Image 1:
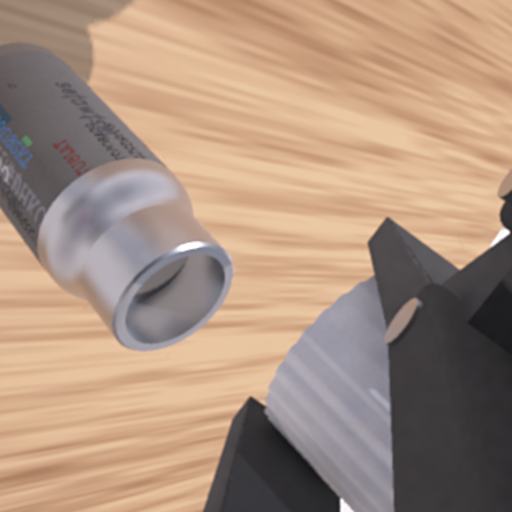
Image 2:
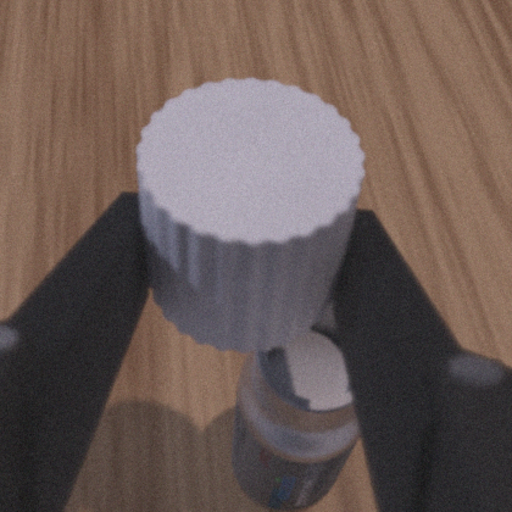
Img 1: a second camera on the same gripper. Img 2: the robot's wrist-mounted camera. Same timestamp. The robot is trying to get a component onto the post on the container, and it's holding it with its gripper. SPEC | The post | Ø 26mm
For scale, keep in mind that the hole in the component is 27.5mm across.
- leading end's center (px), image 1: (342, 347)
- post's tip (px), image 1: (177, 300)
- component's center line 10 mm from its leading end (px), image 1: (385, 390)
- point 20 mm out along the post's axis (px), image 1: (237, 371)
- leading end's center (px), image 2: (243, 267)
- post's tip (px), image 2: (317, 350)
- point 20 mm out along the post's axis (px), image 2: (330, 306)
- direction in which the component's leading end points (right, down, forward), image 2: [-0.09, 0.68, 0.73]
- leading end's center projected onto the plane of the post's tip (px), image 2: (236, 348)
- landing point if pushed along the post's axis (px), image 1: (226, 228)

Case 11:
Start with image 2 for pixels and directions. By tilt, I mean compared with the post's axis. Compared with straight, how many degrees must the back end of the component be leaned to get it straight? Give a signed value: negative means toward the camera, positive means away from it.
-5°

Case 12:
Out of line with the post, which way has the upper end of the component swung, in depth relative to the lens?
Away from the lens

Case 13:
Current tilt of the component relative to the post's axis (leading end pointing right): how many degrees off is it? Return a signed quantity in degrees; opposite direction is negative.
1

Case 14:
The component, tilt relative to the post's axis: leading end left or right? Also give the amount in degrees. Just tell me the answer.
right, 1°

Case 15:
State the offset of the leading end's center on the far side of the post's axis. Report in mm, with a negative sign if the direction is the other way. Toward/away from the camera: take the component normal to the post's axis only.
-3.2

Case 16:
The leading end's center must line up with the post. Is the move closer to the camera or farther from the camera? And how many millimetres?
farther, 3.2 mm

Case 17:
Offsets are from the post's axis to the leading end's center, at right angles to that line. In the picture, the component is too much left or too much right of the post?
Too much left
